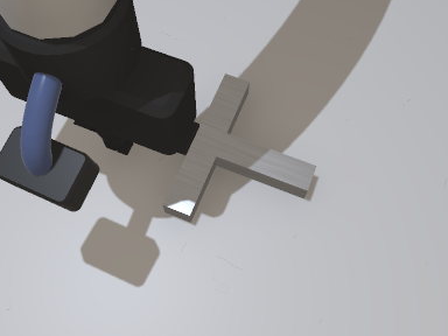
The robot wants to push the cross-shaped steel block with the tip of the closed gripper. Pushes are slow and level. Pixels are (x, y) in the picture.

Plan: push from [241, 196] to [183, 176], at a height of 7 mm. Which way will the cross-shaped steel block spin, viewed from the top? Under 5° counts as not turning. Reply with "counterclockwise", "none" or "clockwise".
clockwise
